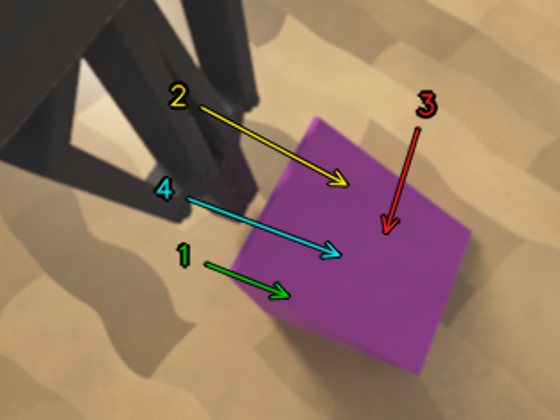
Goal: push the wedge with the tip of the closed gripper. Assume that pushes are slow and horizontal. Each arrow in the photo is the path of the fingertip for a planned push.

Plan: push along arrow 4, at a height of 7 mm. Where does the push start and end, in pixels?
From (188, 198) to (338, 254)

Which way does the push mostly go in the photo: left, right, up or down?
right

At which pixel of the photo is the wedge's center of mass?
(347, 250)

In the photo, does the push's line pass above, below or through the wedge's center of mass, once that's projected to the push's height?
Through it

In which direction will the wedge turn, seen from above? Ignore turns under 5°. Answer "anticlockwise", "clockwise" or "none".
none
